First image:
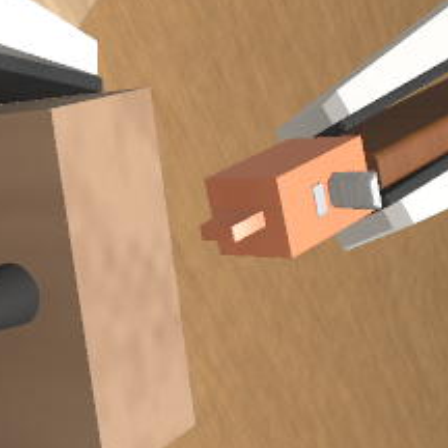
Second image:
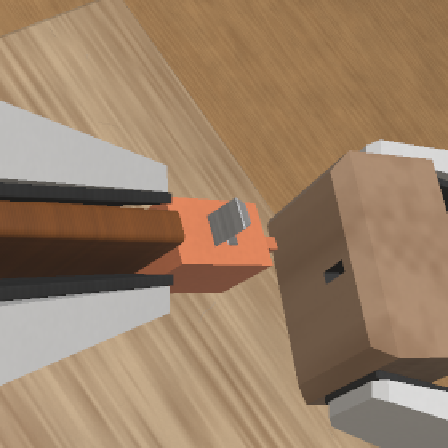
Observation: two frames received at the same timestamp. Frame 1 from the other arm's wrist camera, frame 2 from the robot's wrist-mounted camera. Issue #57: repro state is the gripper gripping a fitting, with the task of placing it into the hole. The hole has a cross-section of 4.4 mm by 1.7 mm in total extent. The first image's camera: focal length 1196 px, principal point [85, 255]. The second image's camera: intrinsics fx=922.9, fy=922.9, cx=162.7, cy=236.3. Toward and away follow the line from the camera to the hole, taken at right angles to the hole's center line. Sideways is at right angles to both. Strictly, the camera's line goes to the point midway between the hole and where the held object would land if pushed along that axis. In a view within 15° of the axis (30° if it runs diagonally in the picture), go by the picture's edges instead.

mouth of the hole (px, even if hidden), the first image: [124, 247]
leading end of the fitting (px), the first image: [216, 234]
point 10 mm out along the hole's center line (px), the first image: [180, 223]
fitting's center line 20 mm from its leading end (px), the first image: [339, 169]
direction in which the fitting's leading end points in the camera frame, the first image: [-0.70, 0.34, -0.62]
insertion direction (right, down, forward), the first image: [-0.55, 0.23, -0.81]
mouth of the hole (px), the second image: [333, 272]
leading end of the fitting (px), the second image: [265, 249]
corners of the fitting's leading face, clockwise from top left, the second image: [252, 250], [275, 237], [278, 248], [255, 261]
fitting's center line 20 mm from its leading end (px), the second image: [137, 245]
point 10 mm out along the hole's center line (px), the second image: [267, 269]
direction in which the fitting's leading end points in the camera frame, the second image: [0.76, 0.03, 0.64]
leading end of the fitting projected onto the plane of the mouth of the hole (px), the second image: [343, 253]
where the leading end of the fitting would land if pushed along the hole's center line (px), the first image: [154, 262]
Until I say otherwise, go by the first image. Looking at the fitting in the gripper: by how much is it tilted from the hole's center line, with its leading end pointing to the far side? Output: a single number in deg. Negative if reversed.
15
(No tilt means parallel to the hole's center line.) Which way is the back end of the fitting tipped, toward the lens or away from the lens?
Toward the lens
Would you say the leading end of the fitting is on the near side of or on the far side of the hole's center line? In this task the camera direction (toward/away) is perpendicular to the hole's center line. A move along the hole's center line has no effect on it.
near side
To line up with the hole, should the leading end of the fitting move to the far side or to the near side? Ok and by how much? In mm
2.2 mm to the far side
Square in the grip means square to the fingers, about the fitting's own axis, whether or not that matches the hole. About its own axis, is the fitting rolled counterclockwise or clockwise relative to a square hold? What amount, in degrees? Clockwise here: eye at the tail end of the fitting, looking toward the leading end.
22° counterclockwise
